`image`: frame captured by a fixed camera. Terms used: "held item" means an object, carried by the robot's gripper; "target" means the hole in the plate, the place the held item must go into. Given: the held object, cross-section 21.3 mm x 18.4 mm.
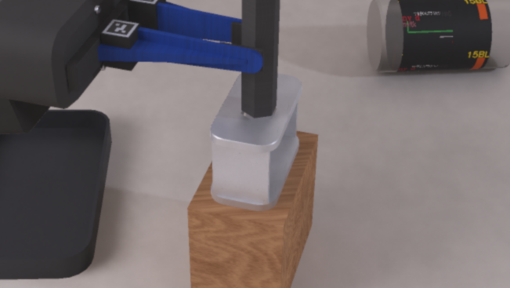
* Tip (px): x=258, y=108
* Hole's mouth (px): x=258, y=110
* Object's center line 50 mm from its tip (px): x=260, y=34
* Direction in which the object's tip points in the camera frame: [-0.03, 0.79, 0.61]
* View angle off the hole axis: 55°
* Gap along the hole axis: 1 mm
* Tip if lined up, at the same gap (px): x=258, y=108
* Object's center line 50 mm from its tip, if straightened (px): x=260, y=34
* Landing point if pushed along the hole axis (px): x=258, y=110
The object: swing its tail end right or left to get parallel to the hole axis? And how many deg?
0°
